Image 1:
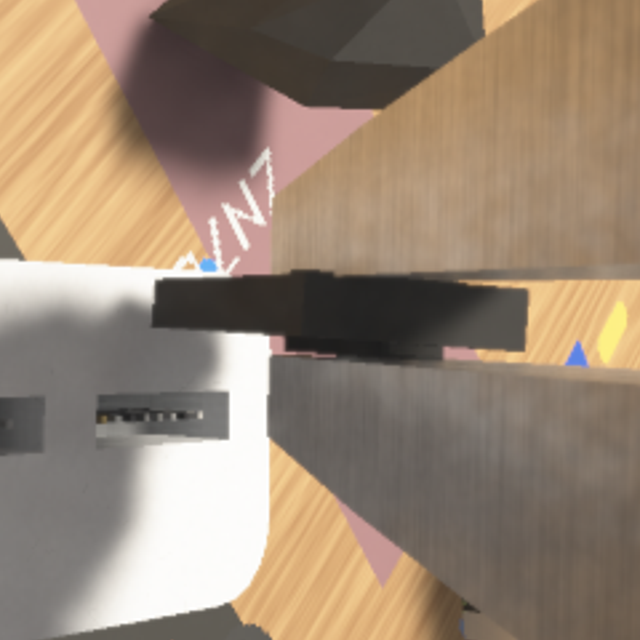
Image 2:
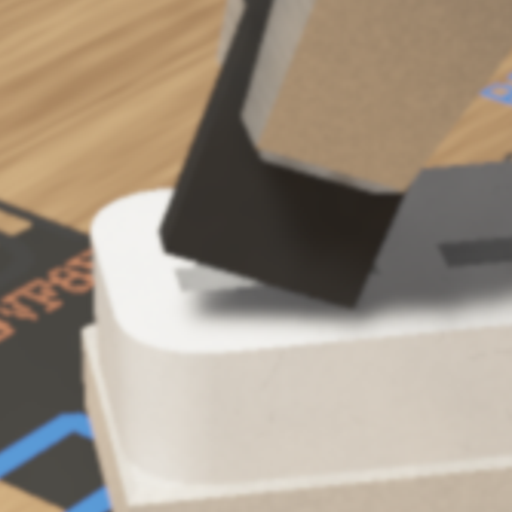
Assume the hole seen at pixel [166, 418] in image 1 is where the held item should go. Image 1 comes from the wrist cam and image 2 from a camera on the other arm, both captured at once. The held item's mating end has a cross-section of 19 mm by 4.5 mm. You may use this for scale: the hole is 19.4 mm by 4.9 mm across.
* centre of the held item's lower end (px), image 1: (241, 309)
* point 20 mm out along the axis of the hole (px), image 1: (352, 430)
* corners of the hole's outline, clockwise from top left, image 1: (96, 394), (229, 390), (229, 440), (96, 449)
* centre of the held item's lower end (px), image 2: (255, 273)
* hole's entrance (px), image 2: (276, 270)
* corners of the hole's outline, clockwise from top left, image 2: (172, 267), (369, 249), (380, 273), (180, 292)
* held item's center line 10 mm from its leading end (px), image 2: (295, 175)
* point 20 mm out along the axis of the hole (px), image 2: (277, 74)
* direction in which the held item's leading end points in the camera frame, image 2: [-0.35, 0.77, 0.53]
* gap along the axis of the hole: 6 mm
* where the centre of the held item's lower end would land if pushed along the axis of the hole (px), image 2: (254, 327)
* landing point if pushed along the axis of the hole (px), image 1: (193, 310)

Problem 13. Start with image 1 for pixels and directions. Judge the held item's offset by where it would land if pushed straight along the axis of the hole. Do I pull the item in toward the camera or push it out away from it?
Pull it in toward the camera, 4 mm.

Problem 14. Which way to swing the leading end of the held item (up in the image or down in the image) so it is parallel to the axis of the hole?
down

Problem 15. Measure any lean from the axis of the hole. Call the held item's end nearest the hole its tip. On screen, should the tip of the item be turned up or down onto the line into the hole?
down

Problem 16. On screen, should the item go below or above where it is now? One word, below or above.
below

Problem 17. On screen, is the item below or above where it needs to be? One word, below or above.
above

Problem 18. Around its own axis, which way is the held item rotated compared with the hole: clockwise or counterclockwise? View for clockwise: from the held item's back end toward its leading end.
clockwise

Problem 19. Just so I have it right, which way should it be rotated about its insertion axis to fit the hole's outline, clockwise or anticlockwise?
Anticlockwise

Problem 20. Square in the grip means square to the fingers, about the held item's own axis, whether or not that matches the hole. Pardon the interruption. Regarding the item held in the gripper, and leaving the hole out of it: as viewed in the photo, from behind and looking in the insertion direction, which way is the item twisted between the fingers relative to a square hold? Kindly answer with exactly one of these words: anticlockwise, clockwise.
clockwise

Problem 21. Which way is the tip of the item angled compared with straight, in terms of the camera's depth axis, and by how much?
Away from the camera, 21.8°

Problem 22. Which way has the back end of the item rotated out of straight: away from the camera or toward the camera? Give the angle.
Toward the camera, 21.8°

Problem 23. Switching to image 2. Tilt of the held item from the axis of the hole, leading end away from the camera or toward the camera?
toward

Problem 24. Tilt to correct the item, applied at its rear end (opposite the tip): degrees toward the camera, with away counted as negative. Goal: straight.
5.6°

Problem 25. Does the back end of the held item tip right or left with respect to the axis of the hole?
right

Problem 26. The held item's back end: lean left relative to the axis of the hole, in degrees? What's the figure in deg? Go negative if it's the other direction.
-21.2
